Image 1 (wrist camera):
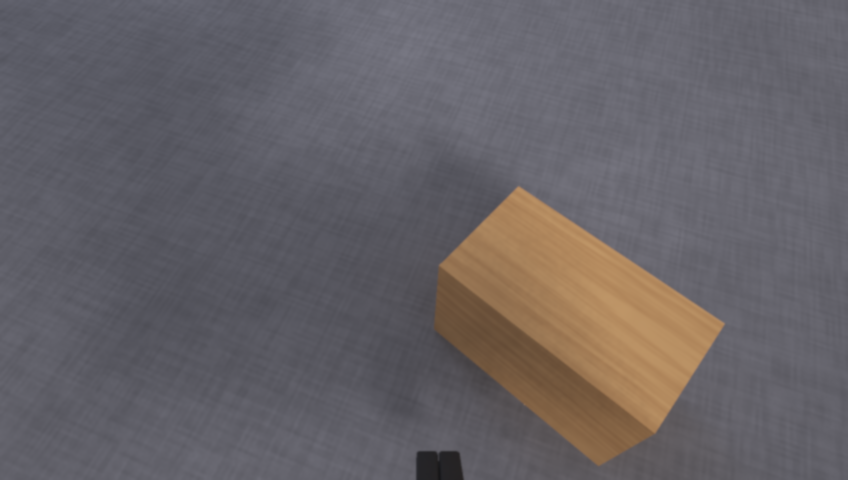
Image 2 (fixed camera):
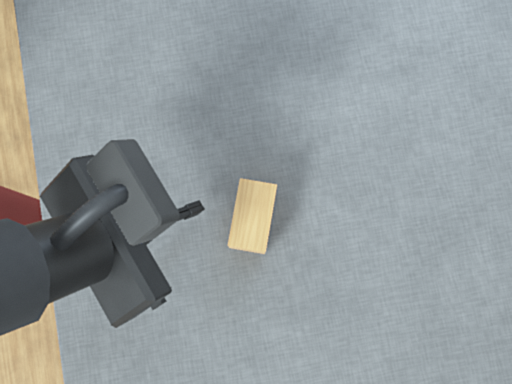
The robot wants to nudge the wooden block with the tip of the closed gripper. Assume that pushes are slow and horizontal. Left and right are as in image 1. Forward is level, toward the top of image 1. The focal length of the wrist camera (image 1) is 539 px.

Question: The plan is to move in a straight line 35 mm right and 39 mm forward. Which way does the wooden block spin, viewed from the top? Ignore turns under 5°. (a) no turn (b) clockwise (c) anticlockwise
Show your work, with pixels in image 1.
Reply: The push goes from (437, 474) to (554, 331).
In image 1, it goes mostly up.
The center of mass is at (558, 326).
The push's line passes through the center of mass.
Pushing up, through the center of mass, slides it with almost no turn.
Answer: a

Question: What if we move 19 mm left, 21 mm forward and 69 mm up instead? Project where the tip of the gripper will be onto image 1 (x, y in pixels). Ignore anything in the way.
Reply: (335, 276)

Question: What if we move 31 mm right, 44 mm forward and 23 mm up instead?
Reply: (553, 282)

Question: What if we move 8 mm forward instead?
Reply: (437, 443)

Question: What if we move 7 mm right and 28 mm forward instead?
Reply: (461, 368)

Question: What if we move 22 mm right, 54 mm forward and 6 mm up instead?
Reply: (509, 279)
